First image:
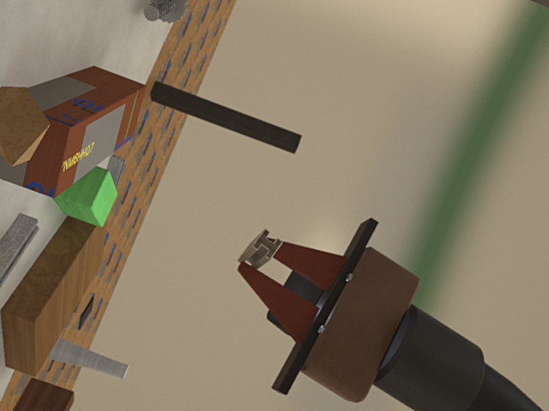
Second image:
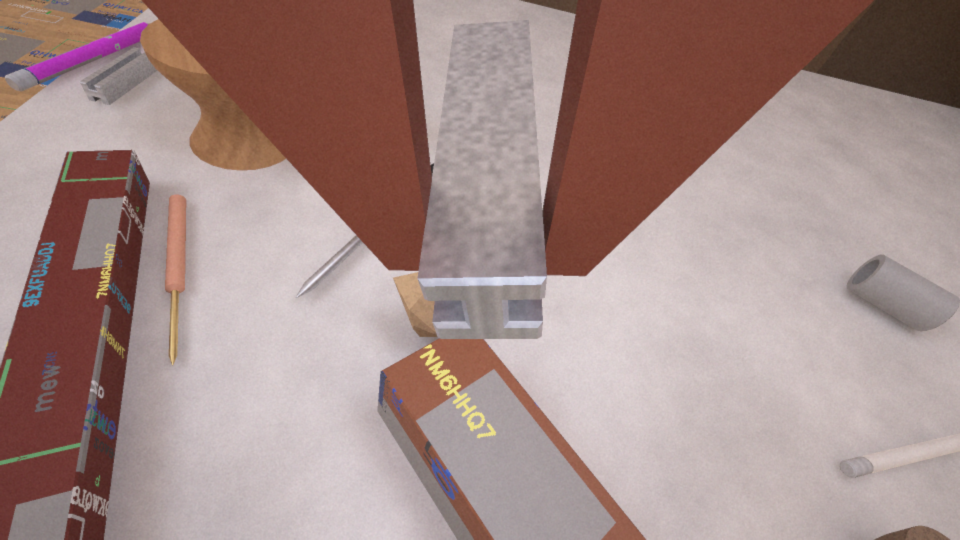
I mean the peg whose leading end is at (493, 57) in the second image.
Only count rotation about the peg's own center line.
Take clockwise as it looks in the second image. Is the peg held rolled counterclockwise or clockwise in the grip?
counterclockwise
